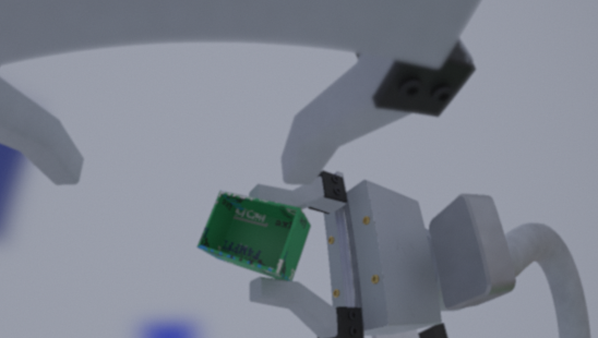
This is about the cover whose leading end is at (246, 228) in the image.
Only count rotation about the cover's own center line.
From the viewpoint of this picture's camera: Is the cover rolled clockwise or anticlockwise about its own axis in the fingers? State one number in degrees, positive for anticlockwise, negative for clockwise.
-24
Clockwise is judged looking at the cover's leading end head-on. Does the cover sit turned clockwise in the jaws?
Yes
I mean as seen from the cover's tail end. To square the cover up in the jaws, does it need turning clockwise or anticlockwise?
Clockwise
